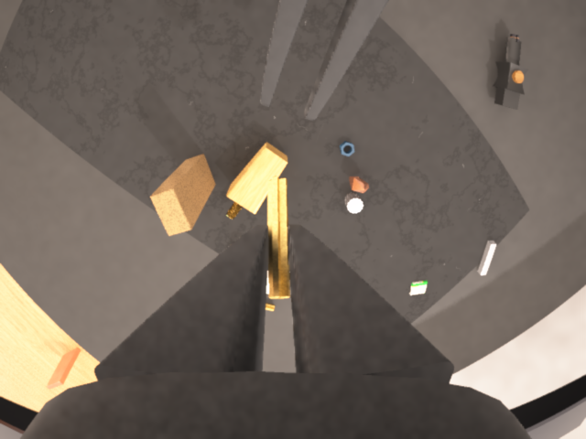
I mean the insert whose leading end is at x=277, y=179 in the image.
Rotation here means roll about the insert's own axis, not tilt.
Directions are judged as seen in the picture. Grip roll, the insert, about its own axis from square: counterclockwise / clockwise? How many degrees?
Counterclockwise, 17°

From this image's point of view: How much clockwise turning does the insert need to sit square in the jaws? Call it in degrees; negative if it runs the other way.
17

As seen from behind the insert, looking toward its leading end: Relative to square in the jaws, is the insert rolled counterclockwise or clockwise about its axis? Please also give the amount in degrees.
Counterclockwise, 17°
